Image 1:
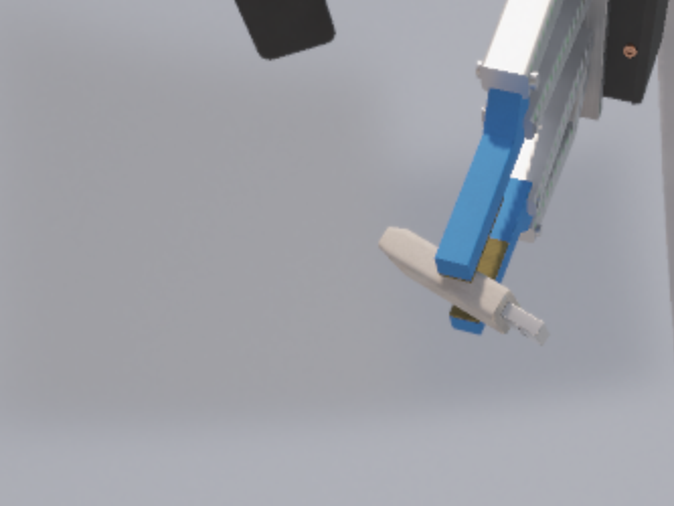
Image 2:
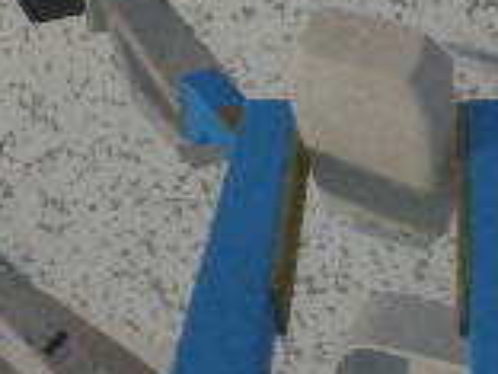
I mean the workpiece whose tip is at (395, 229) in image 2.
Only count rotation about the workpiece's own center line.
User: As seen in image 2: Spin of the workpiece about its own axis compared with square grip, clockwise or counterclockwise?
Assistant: clockwise
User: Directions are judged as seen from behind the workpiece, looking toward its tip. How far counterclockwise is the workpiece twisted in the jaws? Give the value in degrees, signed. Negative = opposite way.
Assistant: -16.7
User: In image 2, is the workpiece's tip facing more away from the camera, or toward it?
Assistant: away
